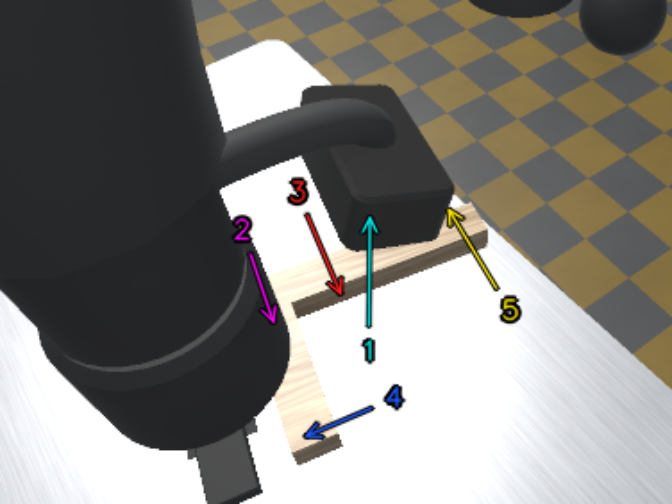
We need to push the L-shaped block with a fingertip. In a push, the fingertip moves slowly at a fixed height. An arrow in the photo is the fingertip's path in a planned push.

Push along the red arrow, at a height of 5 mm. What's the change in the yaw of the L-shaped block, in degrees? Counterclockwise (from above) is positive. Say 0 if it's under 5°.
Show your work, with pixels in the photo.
The push goes from (307, 214) to (340, 293).
In the photo, it goes mostly down.
The center of mass is at (343, 303).
The push's line passes through the center of mass.
Pushing down, through the center of mass, slides it with almost no turn.
Answer: 0
